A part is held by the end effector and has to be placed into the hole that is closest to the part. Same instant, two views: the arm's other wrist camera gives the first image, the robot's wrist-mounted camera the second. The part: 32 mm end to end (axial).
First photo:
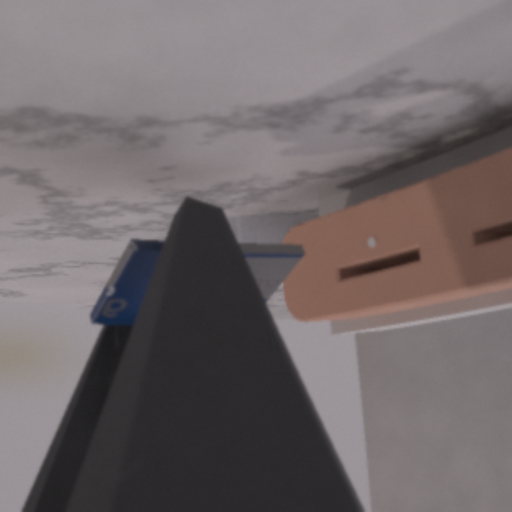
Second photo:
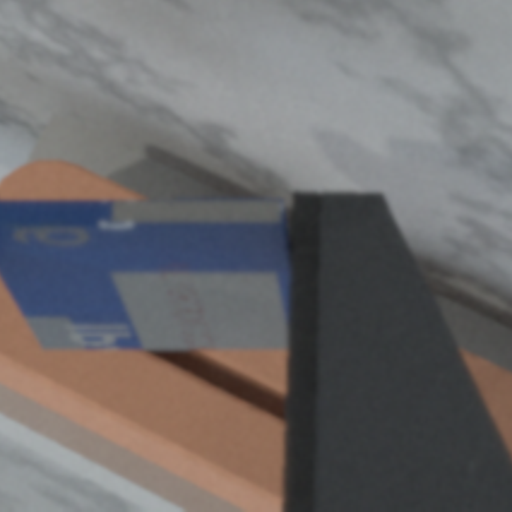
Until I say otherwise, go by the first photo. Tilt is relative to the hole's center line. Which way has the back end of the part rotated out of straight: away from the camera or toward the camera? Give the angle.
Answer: Away from the camera, 4°

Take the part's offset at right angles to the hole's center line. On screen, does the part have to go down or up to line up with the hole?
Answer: Up

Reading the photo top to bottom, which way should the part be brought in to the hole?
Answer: Toward the top

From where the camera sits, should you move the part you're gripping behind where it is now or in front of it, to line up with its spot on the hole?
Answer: In front

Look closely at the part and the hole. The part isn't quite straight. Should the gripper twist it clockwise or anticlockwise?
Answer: clockwise

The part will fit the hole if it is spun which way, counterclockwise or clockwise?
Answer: clockwise

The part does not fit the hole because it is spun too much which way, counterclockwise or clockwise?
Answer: counterclockwise
